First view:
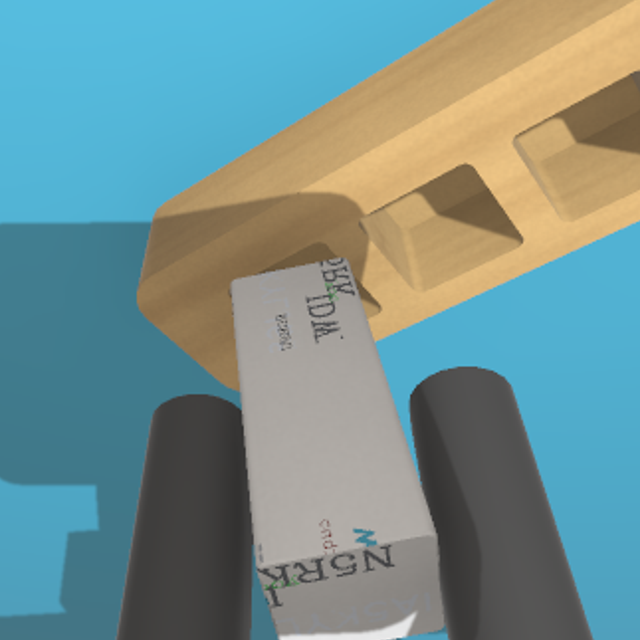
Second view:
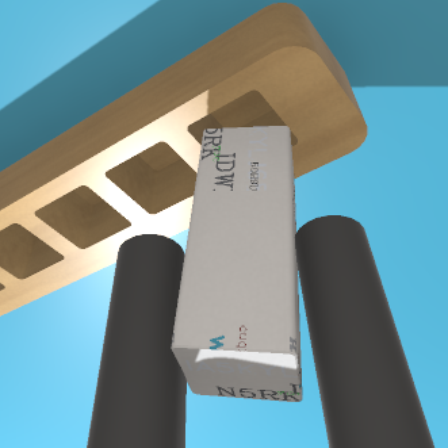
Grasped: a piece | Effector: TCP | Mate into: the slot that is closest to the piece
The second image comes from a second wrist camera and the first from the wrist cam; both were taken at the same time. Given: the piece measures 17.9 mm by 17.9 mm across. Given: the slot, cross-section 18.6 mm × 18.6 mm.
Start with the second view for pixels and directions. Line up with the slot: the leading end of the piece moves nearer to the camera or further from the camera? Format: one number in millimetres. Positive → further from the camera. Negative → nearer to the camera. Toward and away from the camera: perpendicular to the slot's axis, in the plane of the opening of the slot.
-2
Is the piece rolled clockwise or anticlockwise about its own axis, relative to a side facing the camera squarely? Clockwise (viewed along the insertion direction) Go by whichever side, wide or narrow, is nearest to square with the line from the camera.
Anticlockwise
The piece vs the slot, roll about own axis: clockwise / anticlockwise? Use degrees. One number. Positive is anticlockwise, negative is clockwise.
-26.1
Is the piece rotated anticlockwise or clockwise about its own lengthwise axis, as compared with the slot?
Clockwise
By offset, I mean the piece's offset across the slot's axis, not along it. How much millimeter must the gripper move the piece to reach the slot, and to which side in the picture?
1 mm to the left
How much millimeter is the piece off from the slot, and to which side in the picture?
1 mm to the right
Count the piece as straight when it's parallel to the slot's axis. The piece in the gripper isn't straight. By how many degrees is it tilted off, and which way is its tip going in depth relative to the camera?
4.1°, tip toward the camera
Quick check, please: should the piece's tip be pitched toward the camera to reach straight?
No
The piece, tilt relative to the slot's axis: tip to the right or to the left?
Right
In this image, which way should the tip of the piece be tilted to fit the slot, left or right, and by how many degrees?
Left, 6.8 degrees
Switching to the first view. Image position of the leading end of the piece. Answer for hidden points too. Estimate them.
(297, 312)
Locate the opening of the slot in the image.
(305, 300)
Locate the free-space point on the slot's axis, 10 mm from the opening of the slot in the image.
(307, 348)
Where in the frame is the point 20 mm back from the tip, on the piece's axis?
(318, 413)
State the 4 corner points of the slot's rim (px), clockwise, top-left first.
(224, 291), (321, 239), (385, 310), (291, 355)
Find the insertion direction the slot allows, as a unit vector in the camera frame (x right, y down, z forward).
[0.03, -0.58, 0.82]
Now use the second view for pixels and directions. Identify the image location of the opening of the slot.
(242, 135)
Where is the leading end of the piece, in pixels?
(250, 155)
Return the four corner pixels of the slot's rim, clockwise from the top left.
(184, 127), (255, 87), (300, 142), (231, 176)
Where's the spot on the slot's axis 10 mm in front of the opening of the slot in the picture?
(246, 167)
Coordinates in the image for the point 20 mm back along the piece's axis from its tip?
(246, 235)
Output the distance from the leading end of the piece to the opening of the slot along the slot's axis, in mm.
4 mm
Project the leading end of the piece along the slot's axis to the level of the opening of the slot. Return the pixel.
(248, 141)
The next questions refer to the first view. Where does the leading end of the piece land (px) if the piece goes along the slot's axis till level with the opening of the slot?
(296, 291)
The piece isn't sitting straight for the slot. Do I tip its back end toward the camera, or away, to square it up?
Away
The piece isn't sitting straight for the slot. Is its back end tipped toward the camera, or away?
Toward
